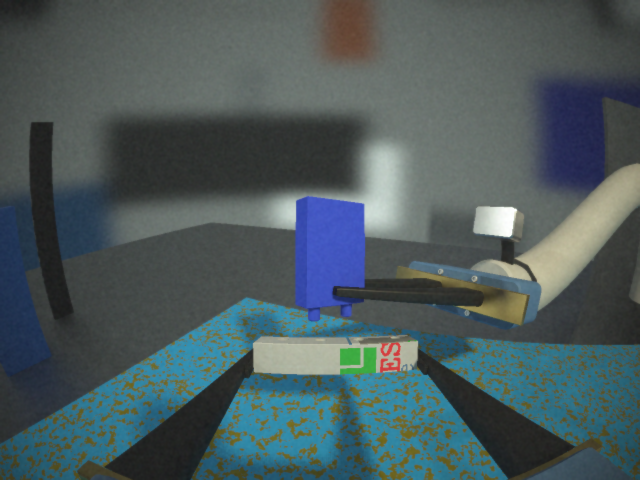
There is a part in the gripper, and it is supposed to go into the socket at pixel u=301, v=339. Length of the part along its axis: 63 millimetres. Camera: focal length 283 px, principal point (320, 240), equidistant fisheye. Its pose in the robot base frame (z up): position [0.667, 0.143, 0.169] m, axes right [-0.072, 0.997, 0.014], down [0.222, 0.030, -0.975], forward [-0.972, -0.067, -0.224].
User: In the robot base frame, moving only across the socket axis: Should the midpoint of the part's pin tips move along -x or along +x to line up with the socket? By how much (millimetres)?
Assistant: Hard to tell from this view: probably between 4.0 mm -x and 7.0 mm +x. A closer look or another angle would help.
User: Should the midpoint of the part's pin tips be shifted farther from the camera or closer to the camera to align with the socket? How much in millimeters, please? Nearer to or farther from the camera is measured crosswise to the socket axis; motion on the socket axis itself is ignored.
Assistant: Hard to tell from this view: probably between 2.0 mm closer and 11.0 mm farther. I'd look again from closer, or from another side.
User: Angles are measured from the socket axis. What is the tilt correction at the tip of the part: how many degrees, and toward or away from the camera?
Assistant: 7° toward the camera
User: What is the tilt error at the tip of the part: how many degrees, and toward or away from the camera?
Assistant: 7° away from the camera
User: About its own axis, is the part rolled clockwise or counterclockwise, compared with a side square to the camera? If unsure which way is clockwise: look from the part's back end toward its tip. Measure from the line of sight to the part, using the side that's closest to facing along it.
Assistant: counterclockwise
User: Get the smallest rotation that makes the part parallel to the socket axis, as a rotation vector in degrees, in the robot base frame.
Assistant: [1, -7, 0]
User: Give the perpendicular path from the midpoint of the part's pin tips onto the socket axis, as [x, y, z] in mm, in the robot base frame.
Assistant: [1.5, -15.5, 0.0]
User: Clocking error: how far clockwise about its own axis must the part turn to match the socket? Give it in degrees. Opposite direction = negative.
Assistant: 31
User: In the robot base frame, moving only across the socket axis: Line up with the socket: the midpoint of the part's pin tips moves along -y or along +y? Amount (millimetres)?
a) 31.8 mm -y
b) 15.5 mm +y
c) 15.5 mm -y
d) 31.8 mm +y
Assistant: c
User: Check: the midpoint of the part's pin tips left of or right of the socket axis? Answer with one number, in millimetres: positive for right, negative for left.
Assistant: 15.6
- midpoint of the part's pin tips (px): (330, 318)
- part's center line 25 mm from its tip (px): (331, 272)
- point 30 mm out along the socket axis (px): (301, 284)
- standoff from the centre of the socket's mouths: 11.9 mm
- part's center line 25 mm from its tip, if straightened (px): (330, 272)
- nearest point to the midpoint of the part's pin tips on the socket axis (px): (301, 318)
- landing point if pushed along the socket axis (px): (330, 339)
